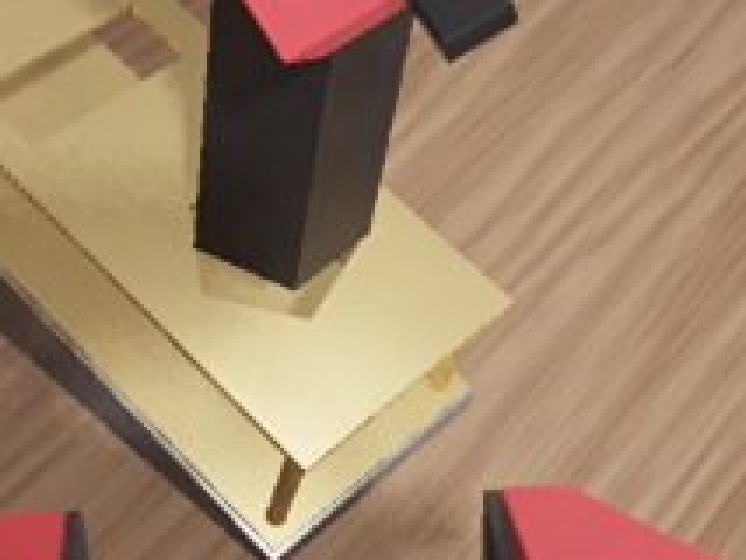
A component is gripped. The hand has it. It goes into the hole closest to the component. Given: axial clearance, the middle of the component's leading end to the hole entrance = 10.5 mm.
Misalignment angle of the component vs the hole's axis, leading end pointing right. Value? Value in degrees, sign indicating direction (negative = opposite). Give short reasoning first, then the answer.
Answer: Leading end at (277, 219)
30 mm back along its center line: (290, 119)
If it were straight, that would be at (302, 129)
The difference has a component of 13.7 px left
At about 5.07 px/mm, that's 13.7 / 5.07 = 2.7 mm
Its tail end leans asin(2.7 / 30) = 5° that way, so its leading end points right
So: 5
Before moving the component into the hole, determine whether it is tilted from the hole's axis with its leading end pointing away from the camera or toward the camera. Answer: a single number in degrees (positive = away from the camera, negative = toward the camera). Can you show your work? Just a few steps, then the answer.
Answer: Leading end at (277, 219)
30 mm back along its center line: (290, 119)
If it were straight, that would be at (302, 129)
The difference has a component of 6.4 px away from the camera
At about 3.82 px/mm, that's 6.4 / 3.82 = 1.7 mm
Its tail end leans asin(1.7 / 30) = 3° that way, so its leading end points toward the camera
So: -3
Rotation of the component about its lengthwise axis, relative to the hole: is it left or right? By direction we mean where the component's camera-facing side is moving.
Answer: Left
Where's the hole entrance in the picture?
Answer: (269, 247)
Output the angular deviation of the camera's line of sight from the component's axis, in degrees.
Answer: 41
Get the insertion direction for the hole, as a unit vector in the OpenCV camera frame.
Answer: [-0.15, 0.59, 0.79]
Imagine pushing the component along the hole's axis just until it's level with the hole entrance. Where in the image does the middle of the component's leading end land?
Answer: (269, 247)
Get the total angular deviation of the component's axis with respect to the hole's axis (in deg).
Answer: 6
